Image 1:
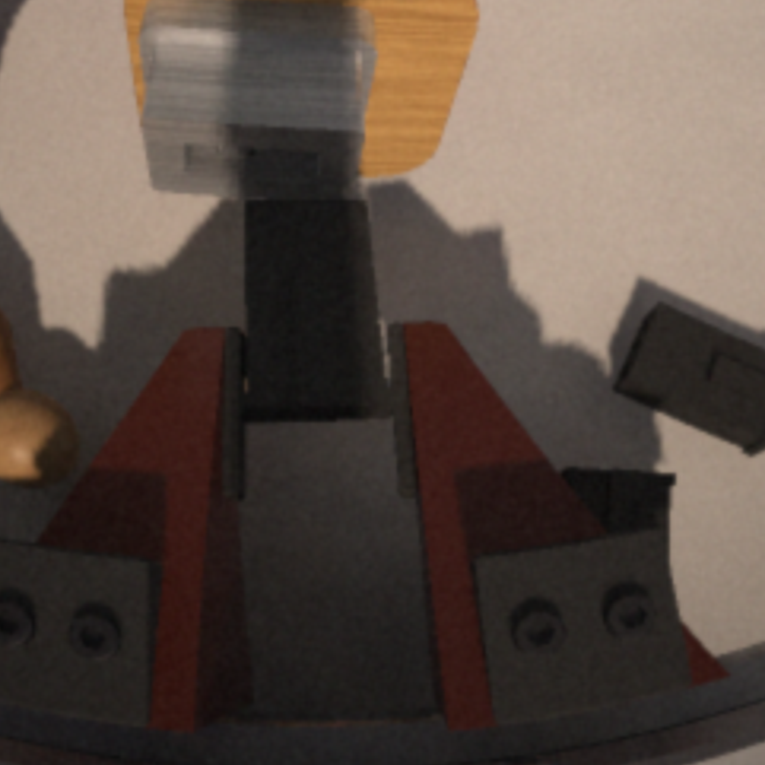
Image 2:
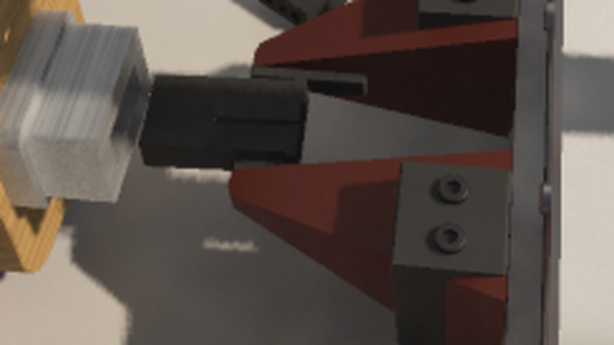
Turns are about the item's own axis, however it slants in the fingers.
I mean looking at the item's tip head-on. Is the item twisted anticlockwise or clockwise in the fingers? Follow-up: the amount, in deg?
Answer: 7 degrees anticlockwise
